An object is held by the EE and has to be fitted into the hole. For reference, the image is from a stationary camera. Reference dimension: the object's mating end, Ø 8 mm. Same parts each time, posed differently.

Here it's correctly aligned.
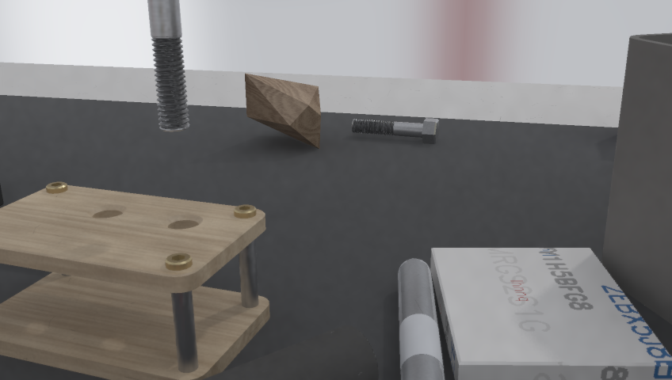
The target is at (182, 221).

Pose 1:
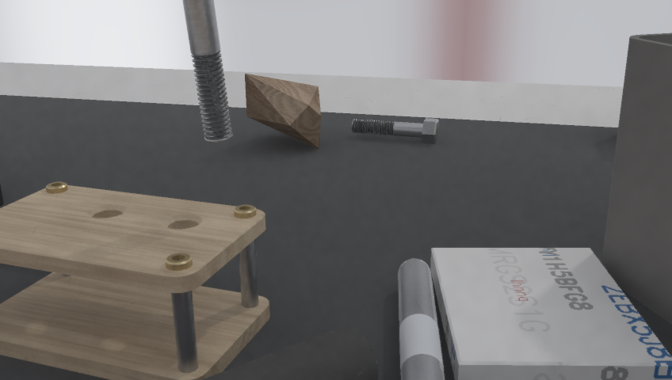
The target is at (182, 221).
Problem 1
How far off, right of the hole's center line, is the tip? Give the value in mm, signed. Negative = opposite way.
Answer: 11
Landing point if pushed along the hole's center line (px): (223, 212)

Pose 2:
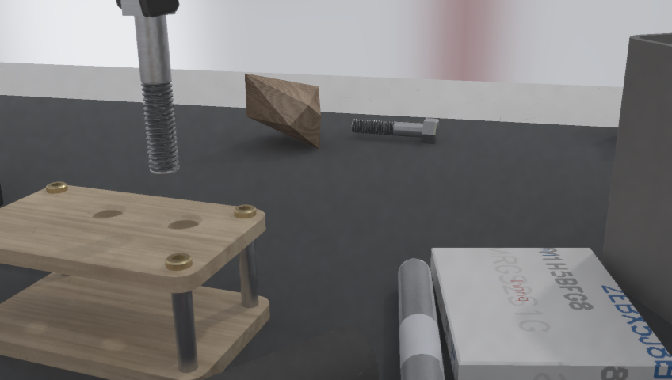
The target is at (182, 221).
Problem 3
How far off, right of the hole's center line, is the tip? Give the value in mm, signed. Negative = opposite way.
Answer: -4
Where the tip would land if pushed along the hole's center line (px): (169, 224)

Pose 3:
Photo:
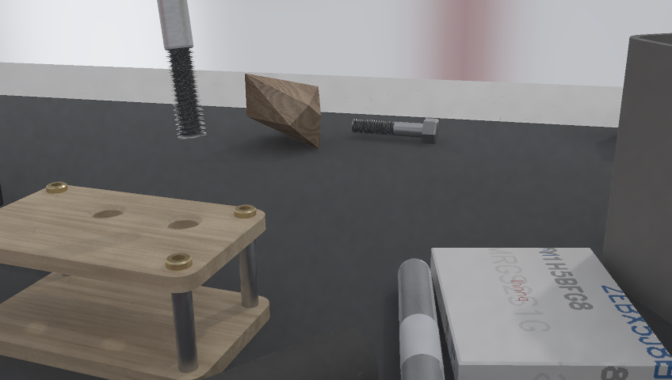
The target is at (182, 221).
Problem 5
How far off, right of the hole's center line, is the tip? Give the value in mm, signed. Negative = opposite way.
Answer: 4
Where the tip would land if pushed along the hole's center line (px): (198, 215)

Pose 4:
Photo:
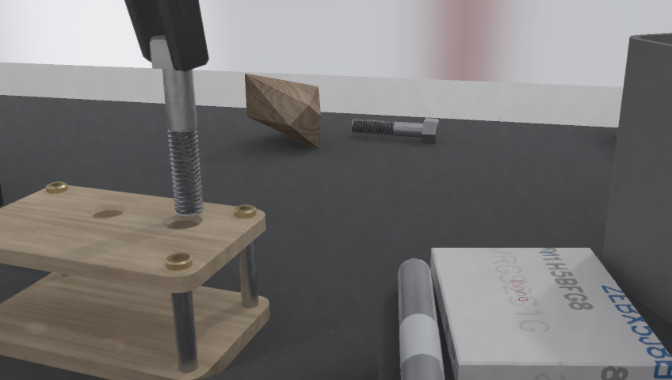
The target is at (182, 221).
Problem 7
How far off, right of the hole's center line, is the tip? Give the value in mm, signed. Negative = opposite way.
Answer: 2
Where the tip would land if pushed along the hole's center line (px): (190, 219)

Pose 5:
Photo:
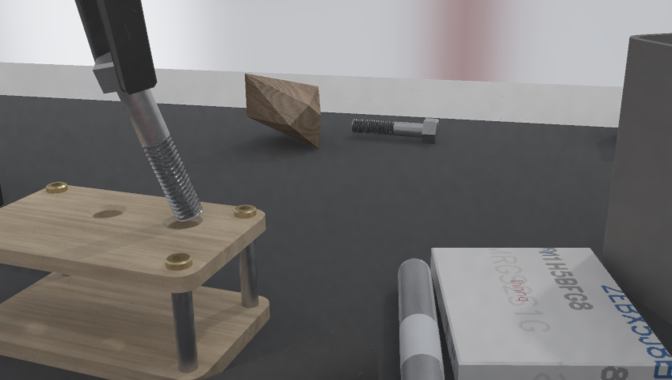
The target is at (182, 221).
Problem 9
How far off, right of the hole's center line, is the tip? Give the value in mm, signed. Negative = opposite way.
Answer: 2
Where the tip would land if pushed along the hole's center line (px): (190, 220)

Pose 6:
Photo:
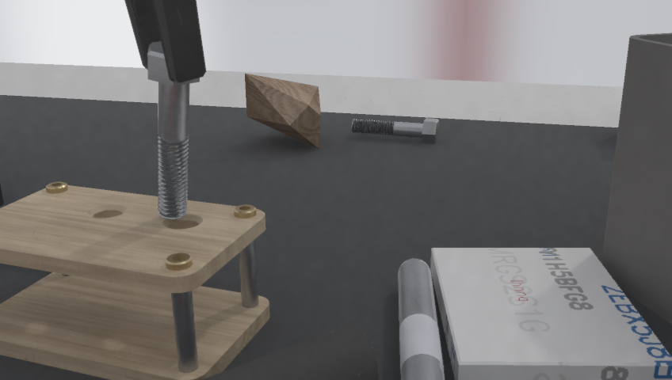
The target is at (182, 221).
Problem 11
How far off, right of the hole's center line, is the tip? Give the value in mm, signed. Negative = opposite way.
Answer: -3
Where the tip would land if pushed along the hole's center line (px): (172, 218)

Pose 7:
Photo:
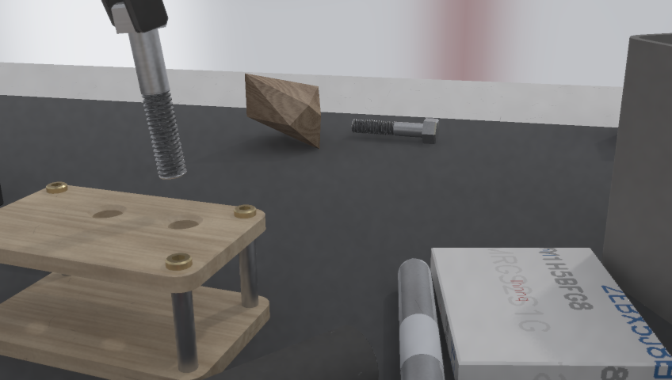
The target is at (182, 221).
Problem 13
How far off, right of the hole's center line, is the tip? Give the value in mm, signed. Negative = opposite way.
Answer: -2
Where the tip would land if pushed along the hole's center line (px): (176, 211)
